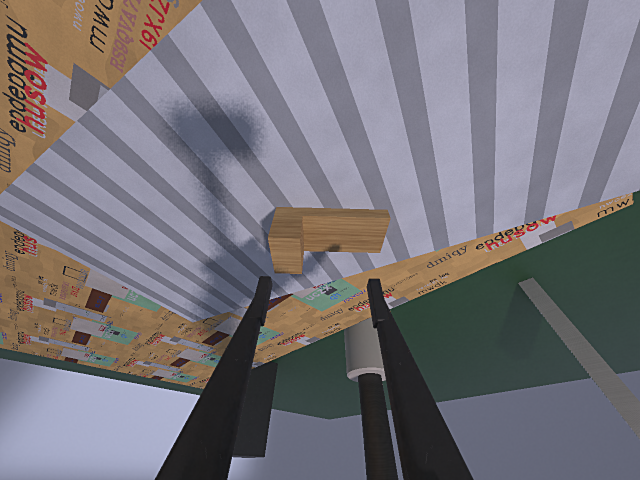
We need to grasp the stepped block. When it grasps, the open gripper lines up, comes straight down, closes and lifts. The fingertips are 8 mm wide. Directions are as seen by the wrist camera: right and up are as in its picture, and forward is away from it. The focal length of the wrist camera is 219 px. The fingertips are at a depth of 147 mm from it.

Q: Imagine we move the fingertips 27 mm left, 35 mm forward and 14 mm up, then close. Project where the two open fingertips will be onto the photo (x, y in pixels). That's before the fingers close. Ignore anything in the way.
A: (249, 255) and (325, 257)

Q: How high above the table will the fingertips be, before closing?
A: 32 mm

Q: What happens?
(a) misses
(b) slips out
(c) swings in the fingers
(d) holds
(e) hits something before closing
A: d

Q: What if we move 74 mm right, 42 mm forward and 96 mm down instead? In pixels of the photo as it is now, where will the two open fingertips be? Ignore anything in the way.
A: (368, 383) and (443, 384)

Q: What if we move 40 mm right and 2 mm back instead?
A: (331, 281) and (428, 283)

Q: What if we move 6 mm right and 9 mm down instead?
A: (281, 294) and (376, 296)

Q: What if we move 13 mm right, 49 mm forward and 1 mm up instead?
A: (298, 269) and (370, 270)
